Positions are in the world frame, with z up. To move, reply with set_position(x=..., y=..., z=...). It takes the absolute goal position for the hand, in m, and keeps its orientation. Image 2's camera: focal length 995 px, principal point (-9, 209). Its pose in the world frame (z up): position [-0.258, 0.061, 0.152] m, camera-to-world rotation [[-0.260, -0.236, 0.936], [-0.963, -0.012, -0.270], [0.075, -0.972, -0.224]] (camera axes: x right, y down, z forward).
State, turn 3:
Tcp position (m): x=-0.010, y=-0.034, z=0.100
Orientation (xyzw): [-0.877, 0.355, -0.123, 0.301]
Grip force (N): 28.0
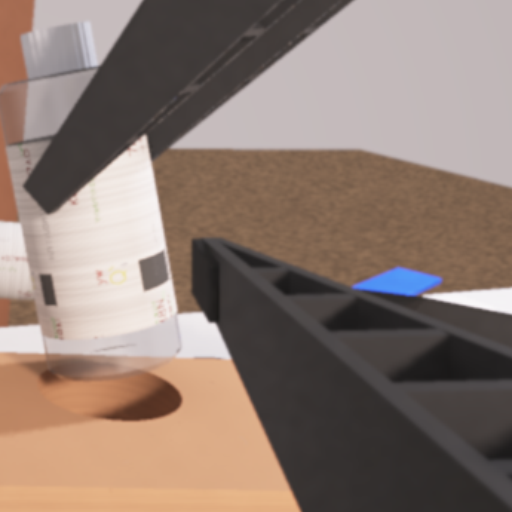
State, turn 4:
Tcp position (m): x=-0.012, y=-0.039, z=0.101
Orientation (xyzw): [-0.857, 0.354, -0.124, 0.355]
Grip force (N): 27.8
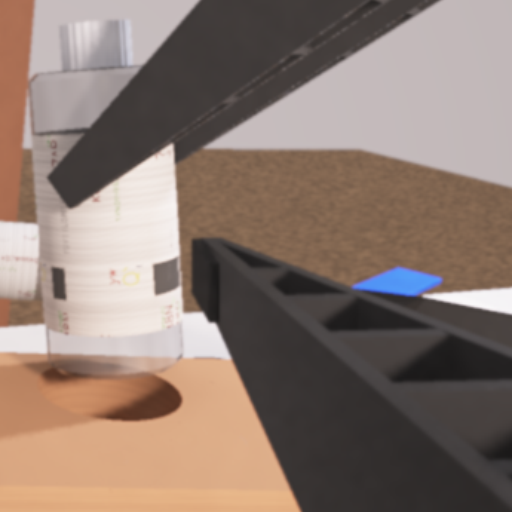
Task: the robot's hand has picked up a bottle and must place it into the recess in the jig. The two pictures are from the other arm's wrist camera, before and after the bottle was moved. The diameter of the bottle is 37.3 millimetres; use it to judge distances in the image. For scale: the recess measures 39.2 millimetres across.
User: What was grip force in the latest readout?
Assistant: 27.8 N
